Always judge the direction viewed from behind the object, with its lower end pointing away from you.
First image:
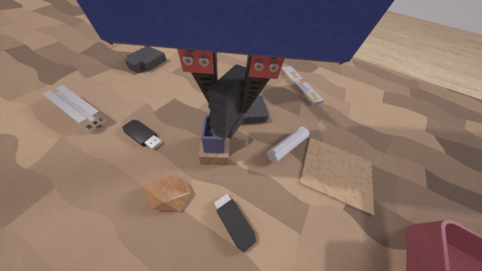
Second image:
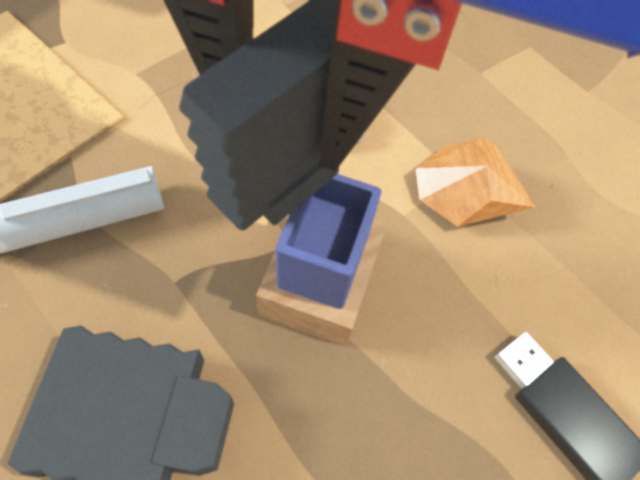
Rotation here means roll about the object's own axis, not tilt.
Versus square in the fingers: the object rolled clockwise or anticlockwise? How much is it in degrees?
Clockwise, 27°
